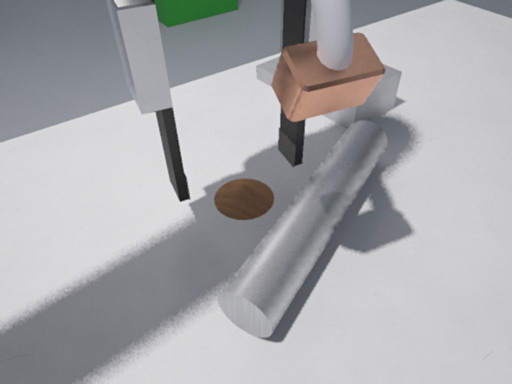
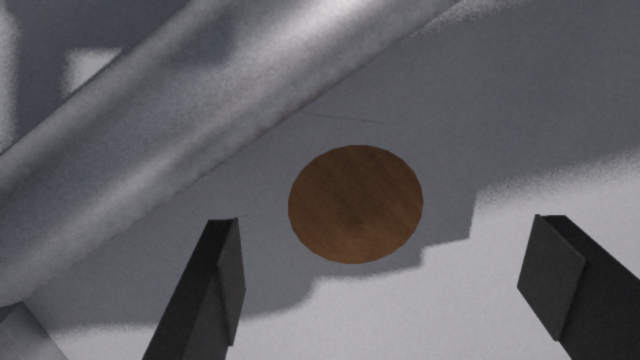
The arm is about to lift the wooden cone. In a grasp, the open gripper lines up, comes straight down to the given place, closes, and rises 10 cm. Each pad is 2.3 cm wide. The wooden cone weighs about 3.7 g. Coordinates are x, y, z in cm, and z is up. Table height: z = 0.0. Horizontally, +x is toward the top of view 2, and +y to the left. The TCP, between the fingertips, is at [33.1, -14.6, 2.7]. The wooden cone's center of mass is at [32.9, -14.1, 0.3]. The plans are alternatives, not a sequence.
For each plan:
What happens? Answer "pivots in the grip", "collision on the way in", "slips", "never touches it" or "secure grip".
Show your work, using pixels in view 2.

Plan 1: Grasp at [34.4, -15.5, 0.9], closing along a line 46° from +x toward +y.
Open fingertips: [318, 89] and [487, 250]
Their height above the table: 0.9 cm
Way in: a finger hits the solid steel rod at [333, 51].
Answer: collision on the way in

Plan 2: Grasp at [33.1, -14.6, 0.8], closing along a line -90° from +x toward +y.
Open fingertips: [252, 218] and [494, 215]
Their height above the table: 0.8 cm
Way in: clear.
The fingers overlap it by 0.4 cm from their tips.
They meet a corner or a slope.
That's too steep for friction to hold.
Answer: slips
